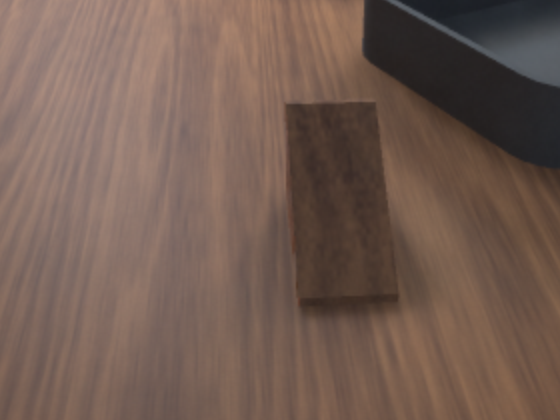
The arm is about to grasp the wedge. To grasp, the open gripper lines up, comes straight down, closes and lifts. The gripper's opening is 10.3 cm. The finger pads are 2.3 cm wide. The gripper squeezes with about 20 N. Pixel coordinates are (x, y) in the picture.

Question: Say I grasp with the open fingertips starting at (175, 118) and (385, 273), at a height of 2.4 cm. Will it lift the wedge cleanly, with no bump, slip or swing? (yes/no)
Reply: no
